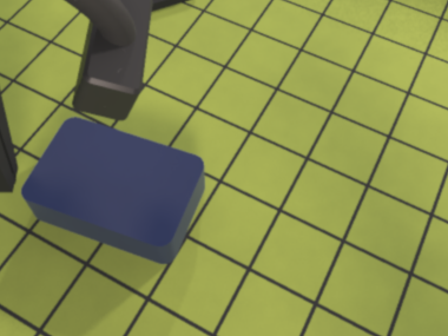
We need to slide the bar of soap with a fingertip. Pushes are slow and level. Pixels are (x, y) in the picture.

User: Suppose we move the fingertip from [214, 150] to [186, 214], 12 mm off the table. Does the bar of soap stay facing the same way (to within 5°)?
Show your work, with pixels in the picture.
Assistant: In the picture, it goes mostly down.
The center of mass is at [117, 187].
The push's line passes right of the center of mass.
Pushing down, right of the center of mass, turns it clockwise.
Answer: No.
